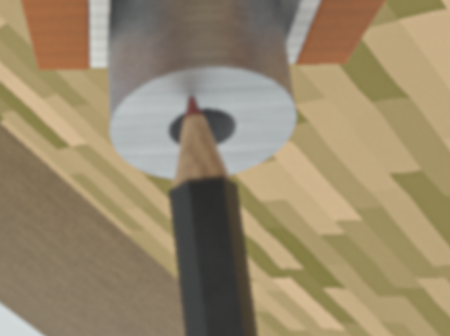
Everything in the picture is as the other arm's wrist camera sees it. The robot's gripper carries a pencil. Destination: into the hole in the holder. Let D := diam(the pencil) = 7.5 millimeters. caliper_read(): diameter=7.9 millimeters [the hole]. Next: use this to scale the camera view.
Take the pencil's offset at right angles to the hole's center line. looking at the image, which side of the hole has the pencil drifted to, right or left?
left

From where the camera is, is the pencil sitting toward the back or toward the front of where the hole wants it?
front

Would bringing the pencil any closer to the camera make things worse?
Yes

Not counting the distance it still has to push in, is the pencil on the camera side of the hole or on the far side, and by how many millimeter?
On the camera side, 6.3 mm.

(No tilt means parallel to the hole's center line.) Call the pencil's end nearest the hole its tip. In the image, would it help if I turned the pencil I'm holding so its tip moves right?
Yes

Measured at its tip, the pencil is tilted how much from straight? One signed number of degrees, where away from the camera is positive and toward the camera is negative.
-13°
